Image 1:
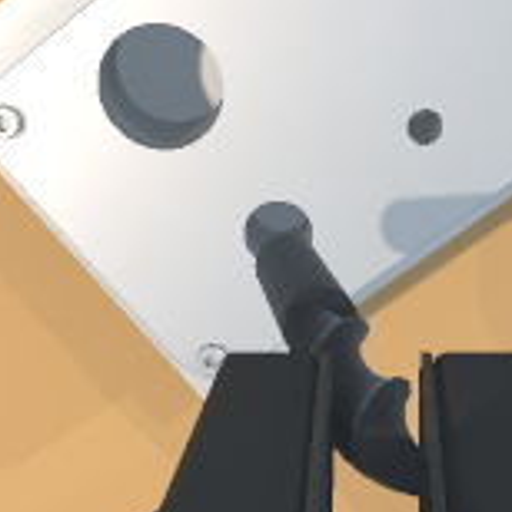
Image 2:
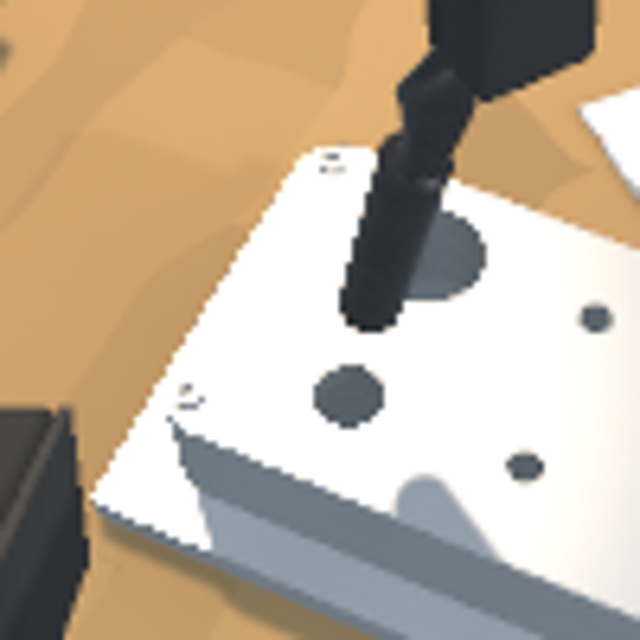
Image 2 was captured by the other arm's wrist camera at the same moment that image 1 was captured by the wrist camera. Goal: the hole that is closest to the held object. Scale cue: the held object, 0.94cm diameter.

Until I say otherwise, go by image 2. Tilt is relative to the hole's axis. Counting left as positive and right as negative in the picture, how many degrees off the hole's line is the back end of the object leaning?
-10°
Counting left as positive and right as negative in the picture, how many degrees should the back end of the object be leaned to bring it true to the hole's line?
10°
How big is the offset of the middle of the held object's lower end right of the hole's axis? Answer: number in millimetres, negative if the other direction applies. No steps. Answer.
3.6
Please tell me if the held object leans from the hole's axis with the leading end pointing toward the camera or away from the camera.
Away
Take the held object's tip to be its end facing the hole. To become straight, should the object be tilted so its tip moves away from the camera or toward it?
It should be tilted so its tip moves toward the camera.
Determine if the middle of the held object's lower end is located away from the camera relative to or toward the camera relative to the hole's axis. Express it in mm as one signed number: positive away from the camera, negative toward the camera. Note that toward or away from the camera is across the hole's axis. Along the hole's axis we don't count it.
-0.3
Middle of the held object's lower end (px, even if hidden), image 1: x=286, y=264
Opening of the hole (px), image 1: x=278, y=234
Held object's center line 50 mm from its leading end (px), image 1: x=336, y=353
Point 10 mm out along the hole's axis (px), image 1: x=277, y=253
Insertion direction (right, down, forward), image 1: [-0.05, -0.46, 0.89]
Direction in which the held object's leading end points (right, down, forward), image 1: [-0.18, -0.33, 0.93]
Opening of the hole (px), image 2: x=349, y=395
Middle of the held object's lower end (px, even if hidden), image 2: x=368, y=309
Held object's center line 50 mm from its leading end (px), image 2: x=436, y=94
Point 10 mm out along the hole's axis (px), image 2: x=346, y=362
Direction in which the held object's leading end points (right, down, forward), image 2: [-0.18, 0.37, 0.91]
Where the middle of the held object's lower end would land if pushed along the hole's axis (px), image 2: x=371, y=396
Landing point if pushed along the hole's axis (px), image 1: x=289, y=216
